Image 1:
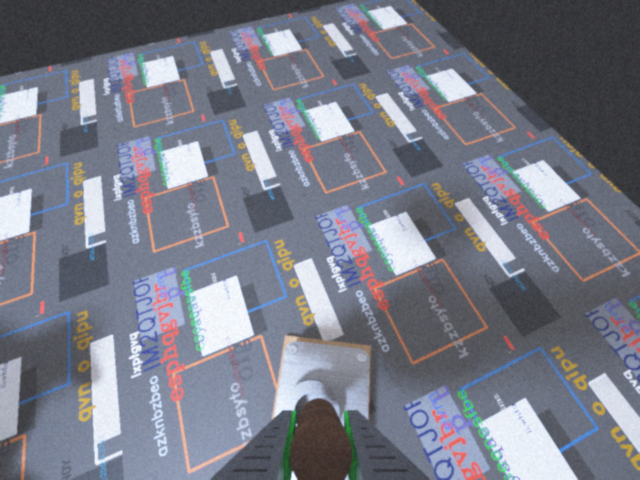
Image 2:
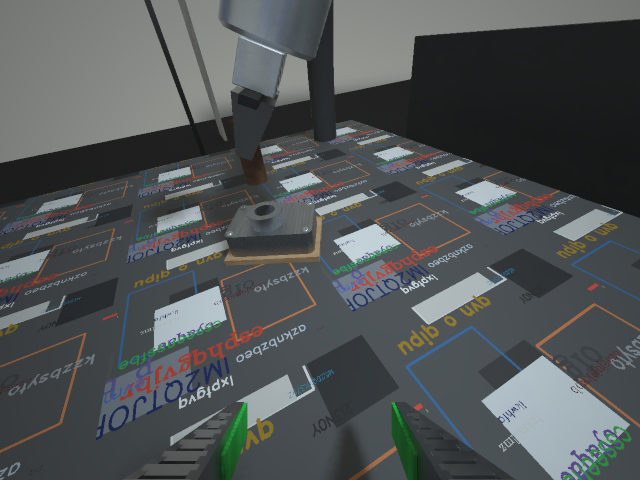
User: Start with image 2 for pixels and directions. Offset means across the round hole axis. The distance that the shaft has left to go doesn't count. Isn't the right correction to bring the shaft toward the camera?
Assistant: Yes
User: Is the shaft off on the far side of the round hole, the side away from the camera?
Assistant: Yes
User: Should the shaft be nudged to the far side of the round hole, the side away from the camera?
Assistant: No
